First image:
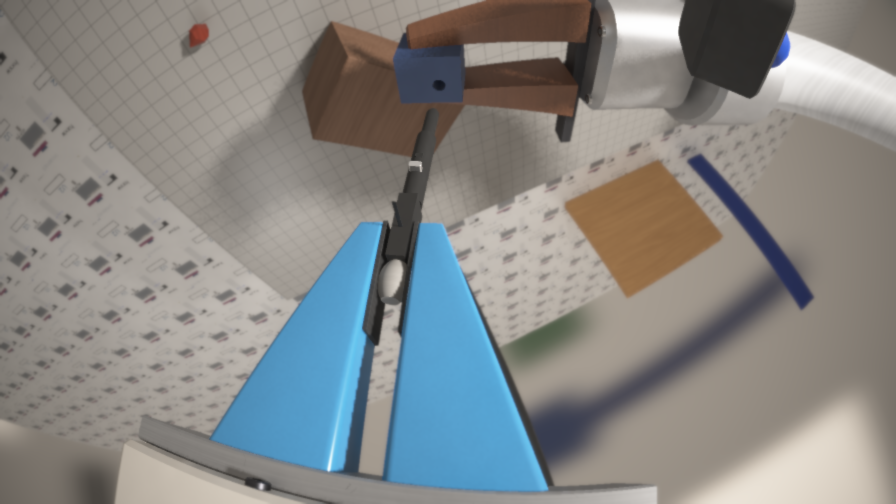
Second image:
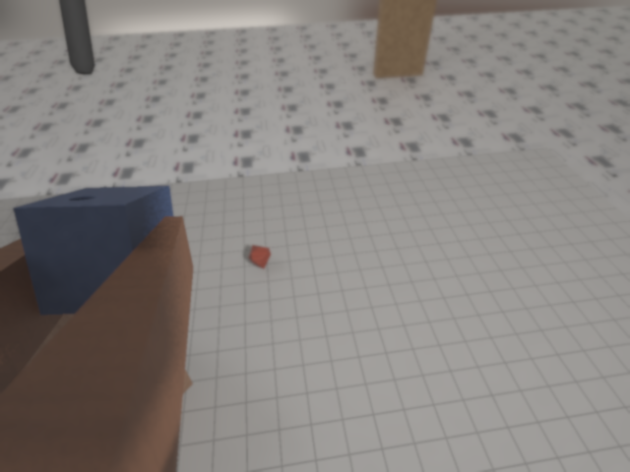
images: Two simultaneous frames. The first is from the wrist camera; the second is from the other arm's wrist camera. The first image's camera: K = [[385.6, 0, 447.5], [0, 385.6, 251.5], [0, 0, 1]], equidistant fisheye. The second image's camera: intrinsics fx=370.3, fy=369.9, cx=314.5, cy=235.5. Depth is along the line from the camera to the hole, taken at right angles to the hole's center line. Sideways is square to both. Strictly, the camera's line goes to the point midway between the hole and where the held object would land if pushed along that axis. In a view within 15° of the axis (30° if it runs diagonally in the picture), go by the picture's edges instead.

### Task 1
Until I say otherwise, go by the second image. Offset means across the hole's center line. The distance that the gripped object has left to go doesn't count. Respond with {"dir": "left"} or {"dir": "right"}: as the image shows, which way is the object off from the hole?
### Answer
{"dir": "right"}
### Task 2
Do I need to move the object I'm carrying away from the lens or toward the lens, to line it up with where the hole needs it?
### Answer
I need to move it away from the lens.
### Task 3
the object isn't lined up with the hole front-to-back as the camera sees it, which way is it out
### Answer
forward, toward the camera
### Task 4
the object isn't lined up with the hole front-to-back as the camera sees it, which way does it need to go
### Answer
back, away from the camera
